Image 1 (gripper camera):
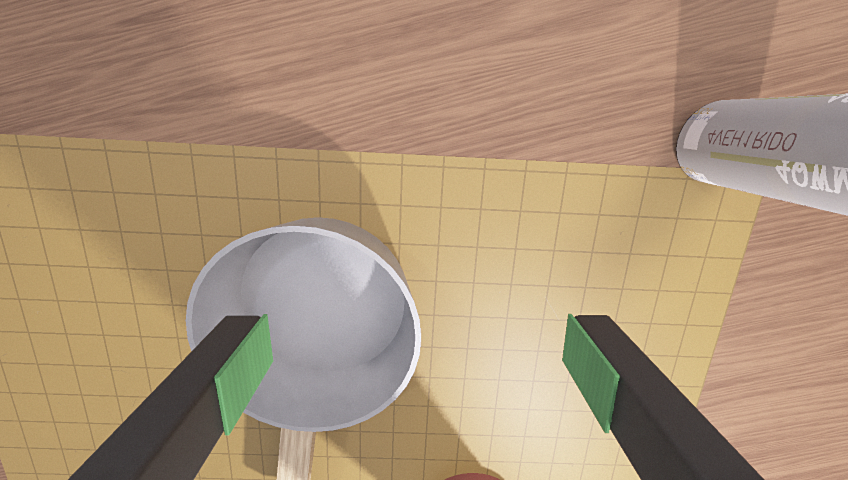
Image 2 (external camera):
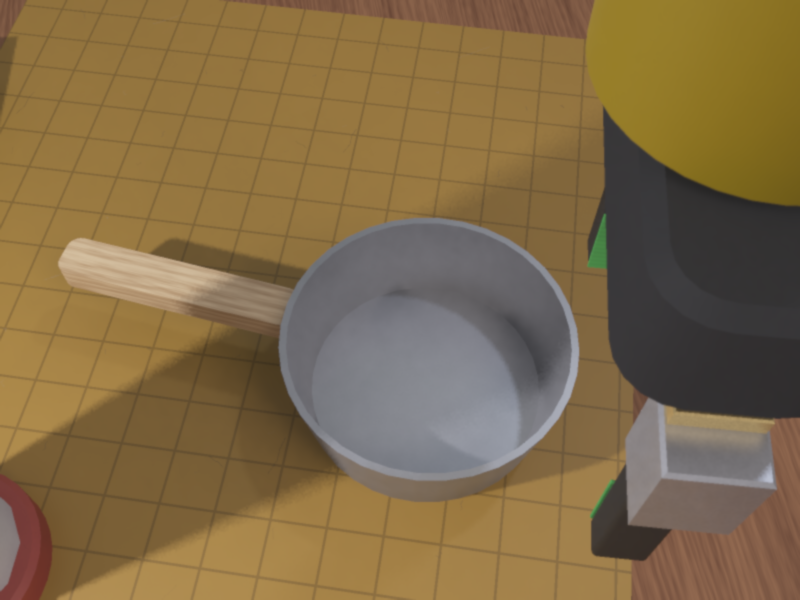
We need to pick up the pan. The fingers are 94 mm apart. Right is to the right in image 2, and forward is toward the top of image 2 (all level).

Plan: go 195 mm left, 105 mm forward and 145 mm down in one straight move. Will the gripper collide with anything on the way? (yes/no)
no
